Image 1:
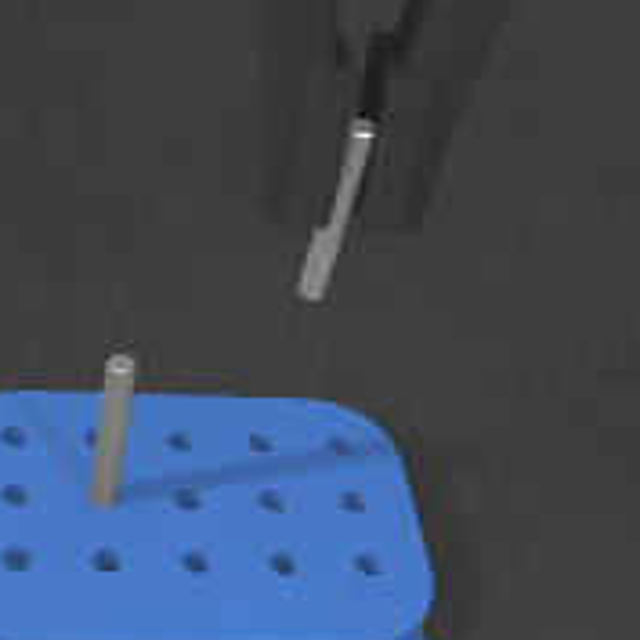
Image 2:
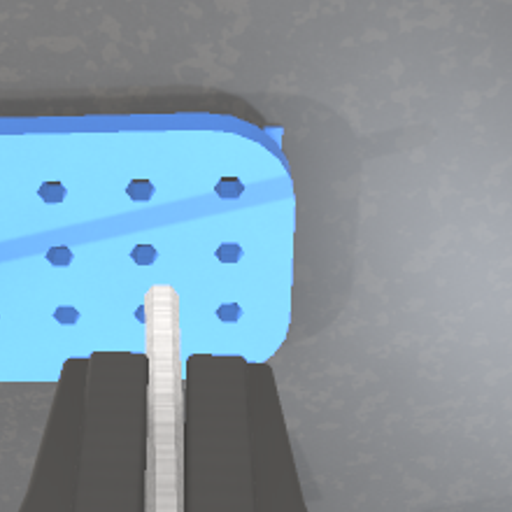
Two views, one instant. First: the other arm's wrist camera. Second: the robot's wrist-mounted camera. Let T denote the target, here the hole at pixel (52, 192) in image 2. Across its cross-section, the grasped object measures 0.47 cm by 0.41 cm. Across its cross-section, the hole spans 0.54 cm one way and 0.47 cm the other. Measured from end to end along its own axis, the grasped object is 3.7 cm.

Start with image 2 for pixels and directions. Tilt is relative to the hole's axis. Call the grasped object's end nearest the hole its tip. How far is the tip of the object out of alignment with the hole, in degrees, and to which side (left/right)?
2.0 degrees, left

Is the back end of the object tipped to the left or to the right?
right

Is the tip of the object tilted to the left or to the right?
The tip is tilted to the left.

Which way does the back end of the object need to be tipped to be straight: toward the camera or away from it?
The back end needs to be tipped toward the camera.

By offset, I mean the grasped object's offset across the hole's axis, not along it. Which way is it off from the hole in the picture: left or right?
Right

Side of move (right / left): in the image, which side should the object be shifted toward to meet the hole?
Left

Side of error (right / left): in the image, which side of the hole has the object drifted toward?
Right

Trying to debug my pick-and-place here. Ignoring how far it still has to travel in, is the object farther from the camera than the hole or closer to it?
Closer

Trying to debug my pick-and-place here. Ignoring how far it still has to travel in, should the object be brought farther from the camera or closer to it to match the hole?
Farther

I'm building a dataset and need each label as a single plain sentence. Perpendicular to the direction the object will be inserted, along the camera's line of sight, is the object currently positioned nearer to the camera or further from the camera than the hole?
It is positioned nearer to the camera.
